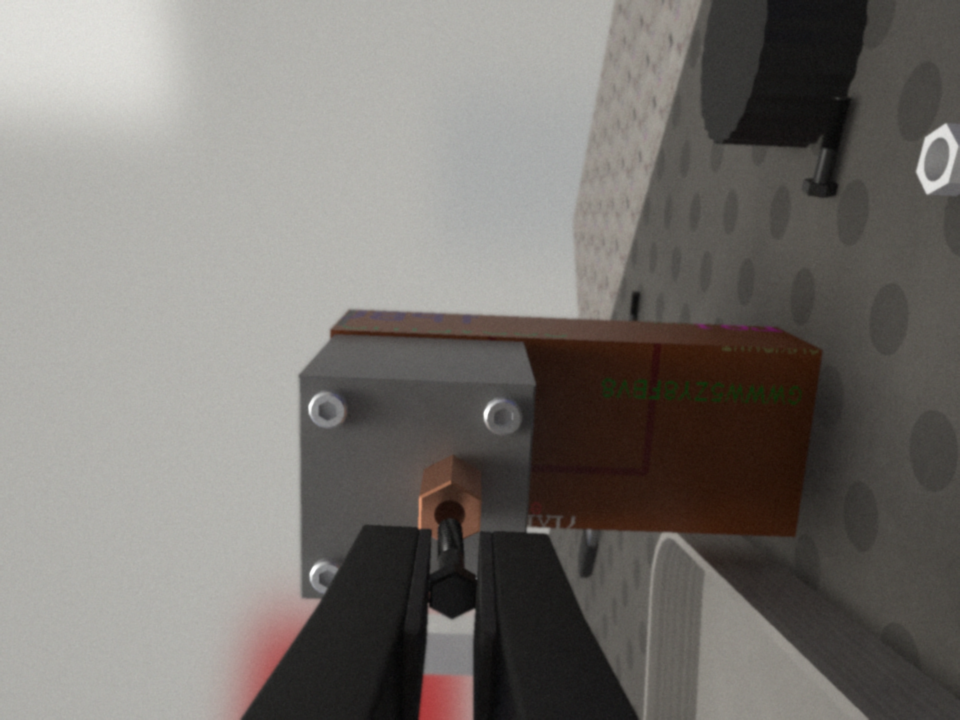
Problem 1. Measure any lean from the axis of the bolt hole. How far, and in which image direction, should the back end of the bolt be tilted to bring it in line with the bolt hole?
3° to the left
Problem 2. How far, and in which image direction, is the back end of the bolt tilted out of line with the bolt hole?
3° to the right
